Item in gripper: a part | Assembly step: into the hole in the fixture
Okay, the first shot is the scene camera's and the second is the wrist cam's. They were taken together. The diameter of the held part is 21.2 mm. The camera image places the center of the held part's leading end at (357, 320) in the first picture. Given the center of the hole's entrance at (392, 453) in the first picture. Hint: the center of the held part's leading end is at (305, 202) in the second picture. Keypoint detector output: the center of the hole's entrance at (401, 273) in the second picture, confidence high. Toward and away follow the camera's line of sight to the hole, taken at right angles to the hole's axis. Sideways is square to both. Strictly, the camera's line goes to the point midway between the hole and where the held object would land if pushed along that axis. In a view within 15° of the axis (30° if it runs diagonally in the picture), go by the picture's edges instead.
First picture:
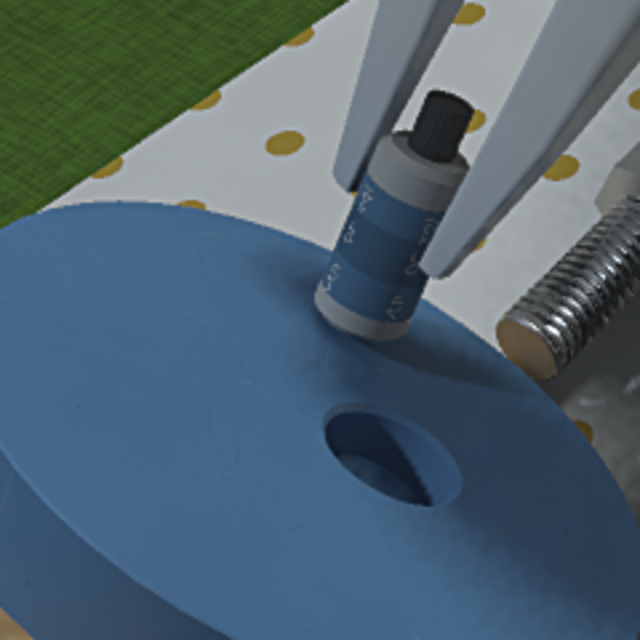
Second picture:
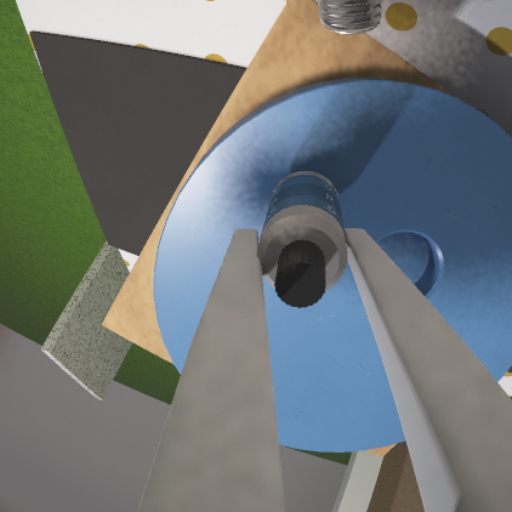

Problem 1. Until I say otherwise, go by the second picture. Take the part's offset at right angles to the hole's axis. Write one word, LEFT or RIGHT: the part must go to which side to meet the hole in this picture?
RIGHT
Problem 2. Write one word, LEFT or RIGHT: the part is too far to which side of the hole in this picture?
LEFT
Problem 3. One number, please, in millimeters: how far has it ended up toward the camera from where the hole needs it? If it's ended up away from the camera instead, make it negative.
+40.2 mm
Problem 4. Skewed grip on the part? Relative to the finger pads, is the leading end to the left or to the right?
right
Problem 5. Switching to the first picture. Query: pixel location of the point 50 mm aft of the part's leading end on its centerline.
(441, 124)
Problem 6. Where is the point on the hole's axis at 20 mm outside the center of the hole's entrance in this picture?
(437, 379)
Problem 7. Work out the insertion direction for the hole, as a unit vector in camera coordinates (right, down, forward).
[-0.52, 0.77, 0.38]
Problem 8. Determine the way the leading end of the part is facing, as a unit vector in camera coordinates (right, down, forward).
[-0.42, 0.82, 0.38]
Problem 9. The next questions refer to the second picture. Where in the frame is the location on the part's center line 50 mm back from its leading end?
(301, 274)
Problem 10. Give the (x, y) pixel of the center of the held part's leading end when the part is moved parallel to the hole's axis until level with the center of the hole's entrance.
(304, 199)
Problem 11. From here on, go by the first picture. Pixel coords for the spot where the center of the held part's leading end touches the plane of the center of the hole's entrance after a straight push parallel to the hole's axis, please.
(352, 329)
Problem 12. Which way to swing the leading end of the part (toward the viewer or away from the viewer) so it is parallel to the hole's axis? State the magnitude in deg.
away, 1°
